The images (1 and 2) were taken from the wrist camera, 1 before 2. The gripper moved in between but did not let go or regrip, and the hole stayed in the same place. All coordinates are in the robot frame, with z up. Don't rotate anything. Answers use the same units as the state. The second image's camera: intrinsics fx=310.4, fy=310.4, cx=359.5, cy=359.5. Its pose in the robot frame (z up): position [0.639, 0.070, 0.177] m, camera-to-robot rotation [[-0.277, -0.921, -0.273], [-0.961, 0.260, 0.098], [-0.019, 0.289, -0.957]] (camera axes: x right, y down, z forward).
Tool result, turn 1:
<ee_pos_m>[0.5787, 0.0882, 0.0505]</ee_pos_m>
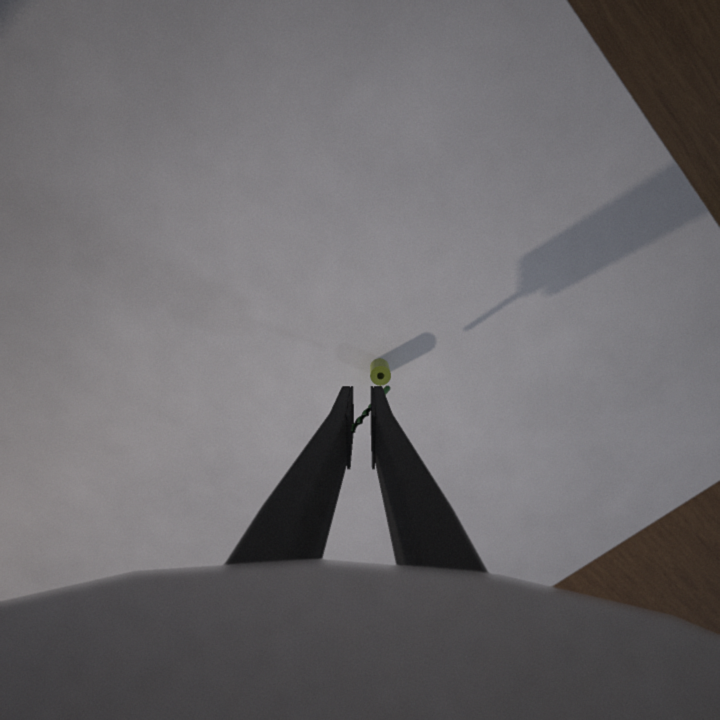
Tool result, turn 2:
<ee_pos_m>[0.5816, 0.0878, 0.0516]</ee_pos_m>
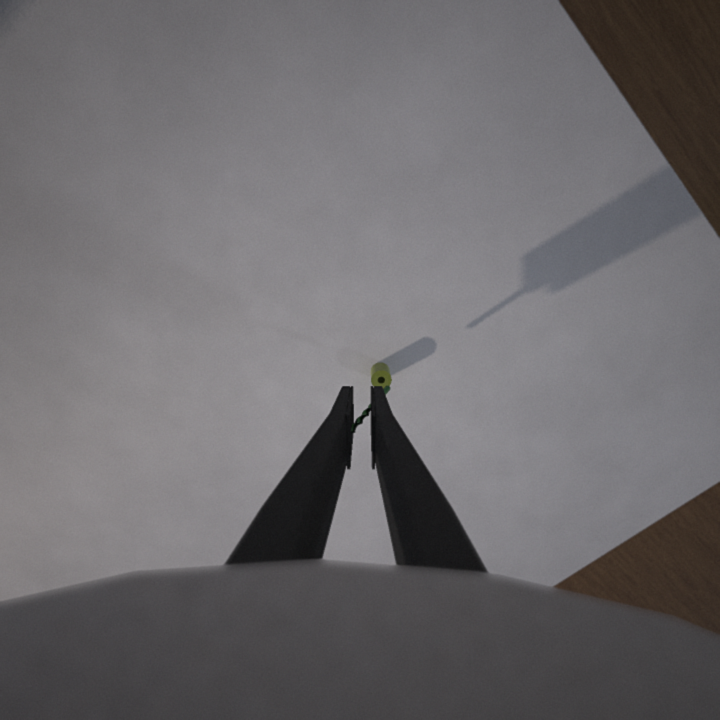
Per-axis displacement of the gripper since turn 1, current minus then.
[0.0029, -0.0004, 0.0011]

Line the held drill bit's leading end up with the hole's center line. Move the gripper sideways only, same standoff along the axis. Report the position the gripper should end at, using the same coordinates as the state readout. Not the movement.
[0.5823, 0.0906, 0.0516]

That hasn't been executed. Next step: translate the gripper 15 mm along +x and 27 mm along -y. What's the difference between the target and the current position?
[0.0150, -0.0270, 0.0000]
